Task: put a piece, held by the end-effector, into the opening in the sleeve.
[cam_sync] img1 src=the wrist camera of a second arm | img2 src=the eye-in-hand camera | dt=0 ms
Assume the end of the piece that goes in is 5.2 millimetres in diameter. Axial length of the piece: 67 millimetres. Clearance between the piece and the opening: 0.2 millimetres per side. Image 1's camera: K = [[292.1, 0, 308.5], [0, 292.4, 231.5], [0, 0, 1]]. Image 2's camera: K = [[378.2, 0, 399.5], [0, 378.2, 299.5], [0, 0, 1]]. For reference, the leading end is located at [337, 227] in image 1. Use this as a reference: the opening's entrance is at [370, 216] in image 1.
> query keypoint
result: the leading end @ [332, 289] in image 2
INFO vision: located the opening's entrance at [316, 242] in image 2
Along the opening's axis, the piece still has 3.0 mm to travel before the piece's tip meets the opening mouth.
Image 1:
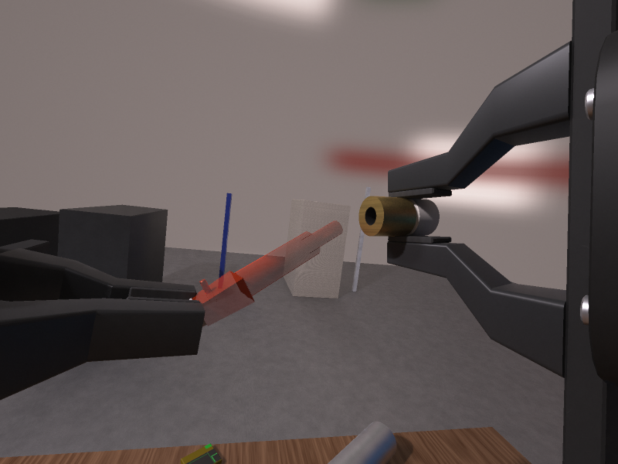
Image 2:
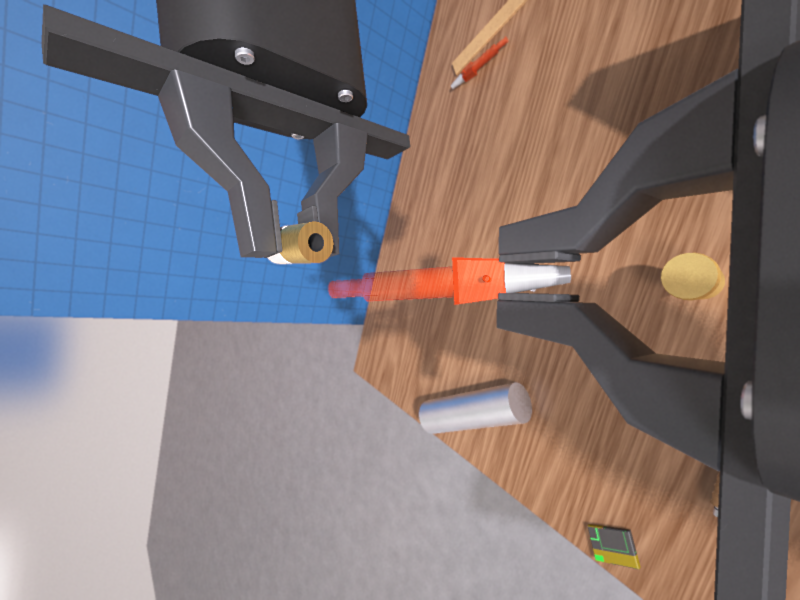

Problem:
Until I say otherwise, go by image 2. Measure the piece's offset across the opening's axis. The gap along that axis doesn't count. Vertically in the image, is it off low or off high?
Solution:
Low

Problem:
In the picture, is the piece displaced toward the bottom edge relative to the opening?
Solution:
Yes

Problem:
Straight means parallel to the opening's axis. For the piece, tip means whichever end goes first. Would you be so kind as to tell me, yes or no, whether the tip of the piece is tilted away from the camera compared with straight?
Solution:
No

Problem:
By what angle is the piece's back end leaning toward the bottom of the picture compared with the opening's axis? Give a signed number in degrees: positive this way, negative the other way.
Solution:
-4

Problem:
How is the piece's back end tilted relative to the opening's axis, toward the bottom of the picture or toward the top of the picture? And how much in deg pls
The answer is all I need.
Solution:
4 deg up

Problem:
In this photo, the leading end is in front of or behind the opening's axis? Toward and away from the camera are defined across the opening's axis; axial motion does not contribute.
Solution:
Behind

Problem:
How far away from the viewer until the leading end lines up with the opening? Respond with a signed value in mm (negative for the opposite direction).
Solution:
-3.3
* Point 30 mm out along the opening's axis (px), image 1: [278, 213]
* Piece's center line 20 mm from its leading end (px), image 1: [291, 255]
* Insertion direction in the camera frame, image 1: [0.90, 0.00, 0.43]
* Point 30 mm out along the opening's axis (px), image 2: [383, 236]
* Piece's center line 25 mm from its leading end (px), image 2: [410, 284]
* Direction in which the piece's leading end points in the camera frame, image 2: [-0.95, 0.05, 0.32]
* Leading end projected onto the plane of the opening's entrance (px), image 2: [326, 289]
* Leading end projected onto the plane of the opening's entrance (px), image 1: [345, 227]
